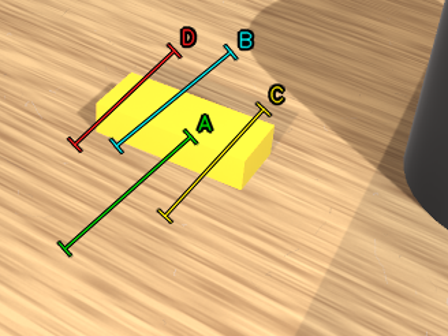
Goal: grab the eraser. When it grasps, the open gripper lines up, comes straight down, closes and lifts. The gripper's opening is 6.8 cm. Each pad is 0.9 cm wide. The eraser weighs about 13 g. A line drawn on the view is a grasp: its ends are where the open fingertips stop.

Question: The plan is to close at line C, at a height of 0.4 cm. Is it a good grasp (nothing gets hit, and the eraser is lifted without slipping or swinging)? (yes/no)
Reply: yes
